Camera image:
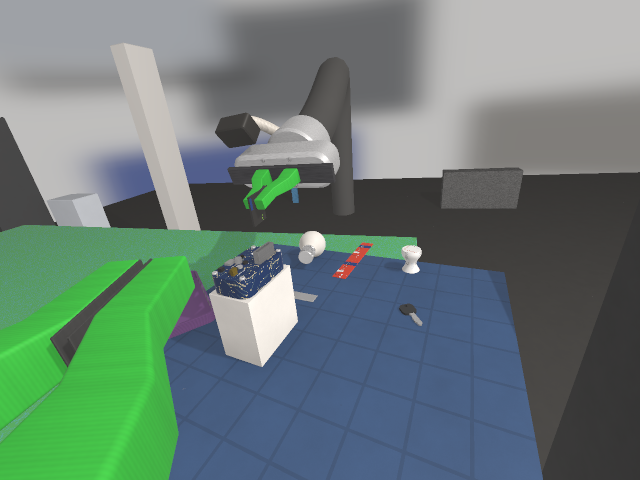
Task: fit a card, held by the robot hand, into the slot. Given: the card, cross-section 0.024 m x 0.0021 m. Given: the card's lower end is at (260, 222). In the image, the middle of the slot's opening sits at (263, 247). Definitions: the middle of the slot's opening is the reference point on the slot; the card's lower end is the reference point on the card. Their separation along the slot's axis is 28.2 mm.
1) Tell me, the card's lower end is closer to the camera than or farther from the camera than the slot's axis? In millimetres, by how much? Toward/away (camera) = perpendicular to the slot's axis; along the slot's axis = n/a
Can't tell exactly from this view: somewhere between 7.0 mm closer and 6.0 mm farther. A closer look or another angle would help.

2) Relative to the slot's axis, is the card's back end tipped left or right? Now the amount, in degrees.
Left, 1 degree

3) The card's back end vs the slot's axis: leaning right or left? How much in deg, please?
Left, 1 degree

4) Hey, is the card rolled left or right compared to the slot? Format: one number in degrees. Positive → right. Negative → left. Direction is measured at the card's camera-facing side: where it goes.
5
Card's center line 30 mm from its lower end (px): (254, 195)
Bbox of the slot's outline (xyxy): [255, 242, 270, 252]
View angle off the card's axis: 68 degrees
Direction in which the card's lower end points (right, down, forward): [0.09, 0.88, 0.46]
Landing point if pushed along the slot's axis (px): (264, 246)
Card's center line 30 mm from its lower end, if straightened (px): (255, 194)
